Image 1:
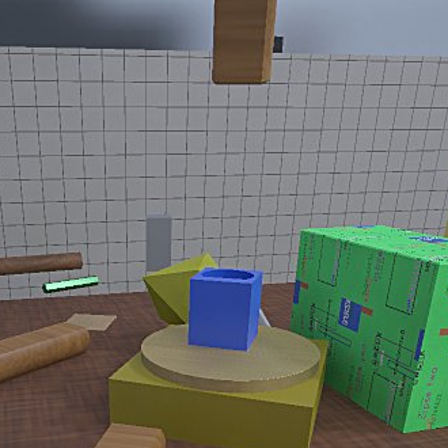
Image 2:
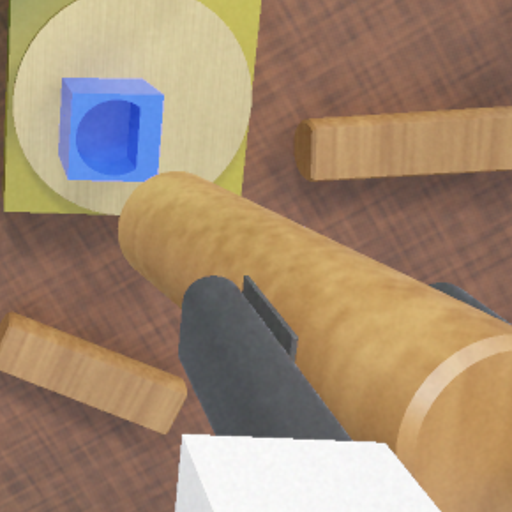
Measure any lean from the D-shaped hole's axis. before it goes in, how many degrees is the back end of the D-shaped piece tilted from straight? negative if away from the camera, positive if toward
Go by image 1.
+13°
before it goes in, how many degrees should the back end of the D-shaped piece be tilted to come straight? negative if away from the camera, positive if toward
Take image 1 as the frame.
-13°
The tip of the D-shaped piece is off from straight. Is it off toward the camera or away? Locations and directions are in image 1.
away
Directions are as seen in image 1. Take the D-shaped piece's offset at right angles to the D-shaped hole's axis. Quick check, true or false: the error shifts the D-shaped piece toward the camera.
False
